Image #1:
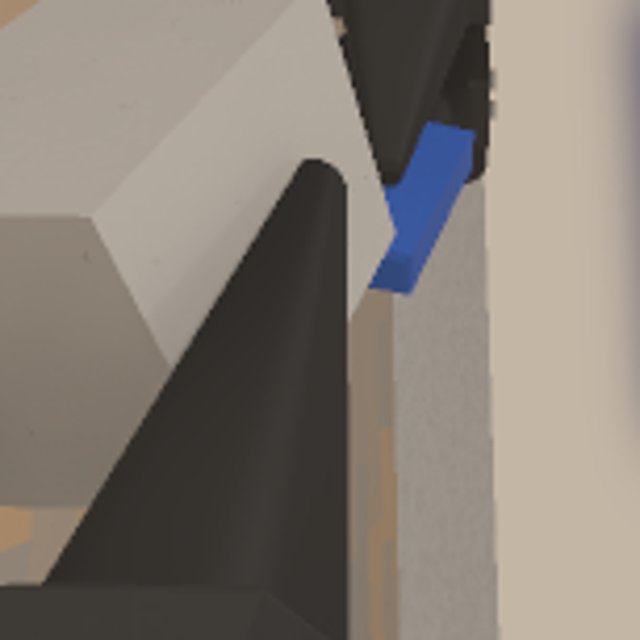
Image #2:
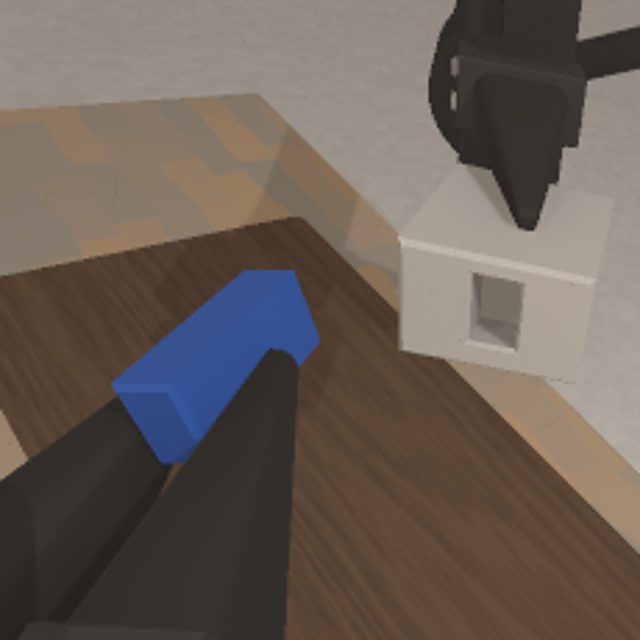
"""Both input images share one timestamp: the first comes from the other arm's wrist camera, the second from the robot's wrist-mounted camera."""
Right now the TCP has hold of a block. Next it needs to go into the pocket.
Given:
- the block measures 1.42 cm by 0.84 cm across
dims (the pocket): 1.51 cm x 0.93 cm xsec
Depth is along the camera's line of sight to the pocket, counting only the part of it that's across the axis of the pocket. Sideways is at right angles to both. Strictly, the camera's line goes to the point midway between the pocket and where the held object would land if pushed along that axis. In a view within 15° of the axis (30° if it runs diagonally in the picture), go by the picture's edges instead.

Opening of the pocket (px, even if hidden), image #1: (266, 109)
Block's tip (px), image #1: (360, 270)
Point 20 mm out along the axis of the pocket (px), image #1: (332, 29)
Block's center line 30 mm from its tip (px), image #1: (425, 153)
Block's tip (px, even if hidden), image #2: (286, 304)
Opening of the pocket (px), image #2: (493, 314)
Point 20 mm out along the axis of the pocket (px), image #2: (466, 374)
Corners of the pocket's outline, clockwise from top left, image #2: (471, 275), (521, 285), (514, 350), (467, 341)
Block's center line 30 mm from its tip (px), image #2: (183, 409)
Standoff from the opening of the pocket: 9.1 mm
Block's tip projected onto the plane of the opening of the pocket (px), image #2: (309, 280)
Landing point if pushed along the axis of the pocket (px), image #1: (335, 313)
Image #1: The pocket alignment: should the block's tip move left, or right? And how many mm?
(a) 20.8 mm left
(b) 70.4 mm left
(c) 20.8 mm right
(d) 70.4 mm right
a
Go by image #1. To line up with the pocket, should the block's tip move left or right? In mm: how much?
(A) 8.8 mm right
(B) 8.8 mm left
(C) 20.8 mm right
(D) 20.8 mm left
D
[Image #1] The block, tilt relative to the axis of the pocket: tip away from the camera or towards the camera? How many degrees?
0 degrees
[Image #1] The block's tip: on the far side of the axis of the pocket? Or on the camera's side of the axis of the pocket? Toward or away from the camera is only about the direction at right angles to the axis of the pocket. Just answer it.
Far side
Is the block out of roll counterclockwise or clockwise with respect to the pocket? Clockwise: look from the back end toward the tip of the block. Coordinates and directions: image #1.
Counterclockwise
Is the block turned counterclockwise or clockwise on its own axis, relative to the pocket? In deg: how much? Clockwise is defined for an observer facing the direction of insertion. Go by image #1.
Counterclockwise, 13 degrees
